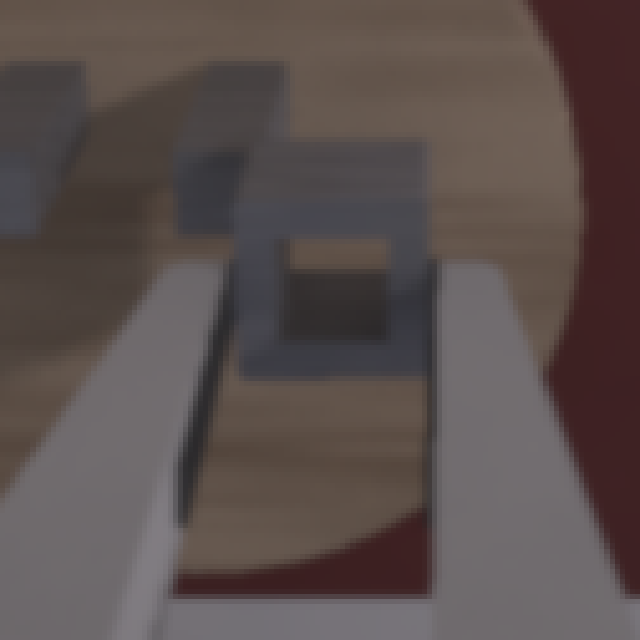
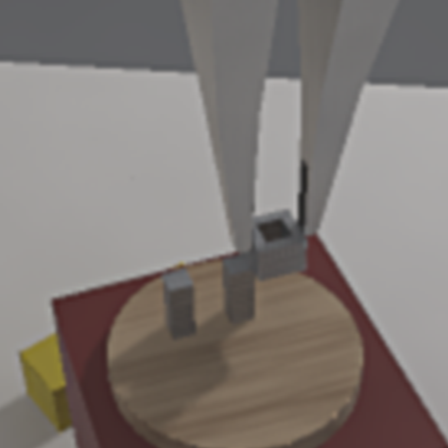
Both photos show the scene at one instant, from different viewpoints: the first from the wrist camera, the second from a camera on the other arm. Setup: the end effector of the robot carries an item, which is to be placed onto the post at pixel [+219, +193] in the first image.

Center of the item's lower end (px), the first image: x=339, y=221
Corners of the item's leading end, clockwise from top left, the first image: x=248, y=138, x=429, y=137, x=429, y=303, x=252, y=304
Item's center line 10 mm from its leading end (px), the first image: x=333, y=277
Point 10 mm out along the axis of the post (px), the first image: x=201, y=247
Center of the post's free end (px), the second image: x=238, y=263
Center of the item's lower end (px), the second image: x=272, y=260
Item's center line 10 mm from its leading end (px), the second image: x=273, y=235
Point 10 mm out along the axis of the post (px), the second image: x=238, y=239
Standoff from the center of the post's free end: 0 mm
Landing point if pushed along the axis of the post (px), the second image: x=272, y=260
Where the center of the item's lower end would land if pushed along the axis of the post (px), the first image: x=340, y=220
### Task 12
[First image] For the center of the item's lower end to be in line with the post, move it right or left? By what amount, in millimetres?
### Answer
10 mm left
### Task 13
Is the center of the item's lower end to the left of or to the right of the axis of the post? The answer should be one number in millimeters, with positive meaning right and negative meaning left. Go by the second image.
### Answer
+10
